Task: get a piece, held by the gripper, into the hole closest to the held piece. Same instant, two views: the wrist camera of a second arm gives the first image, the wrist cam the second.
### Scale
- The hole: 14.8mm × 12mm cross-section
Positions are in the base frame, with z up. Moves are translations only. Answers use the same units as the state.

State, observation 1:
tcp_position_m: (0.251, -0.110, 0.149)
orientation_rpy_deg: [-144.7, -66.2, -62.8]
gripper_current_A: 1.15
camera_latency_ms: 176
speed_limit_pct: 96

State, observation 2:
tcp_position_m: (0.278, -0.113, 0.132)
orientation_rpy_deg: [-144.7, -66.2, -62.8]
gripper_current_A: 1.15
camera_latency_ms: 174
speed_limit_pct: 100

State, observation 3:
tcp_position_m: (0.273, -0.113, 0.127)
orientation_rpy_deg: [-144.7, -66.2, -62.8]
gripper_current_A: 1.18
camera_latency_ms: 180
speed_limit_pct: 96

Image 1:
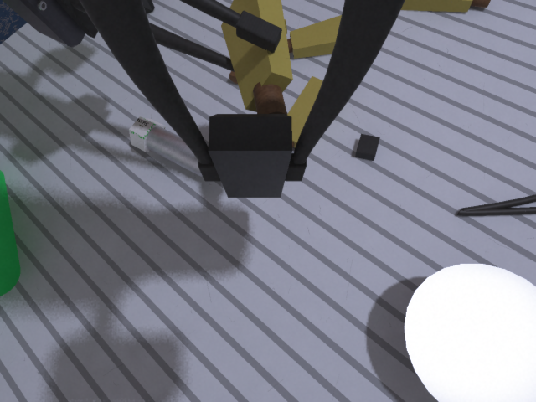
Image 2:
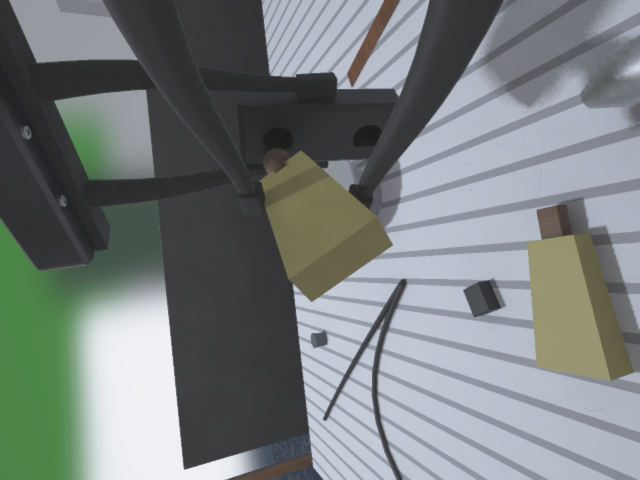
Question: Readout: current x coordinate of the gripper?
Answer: 0.273

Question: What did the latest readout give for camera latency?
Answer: 180 ms
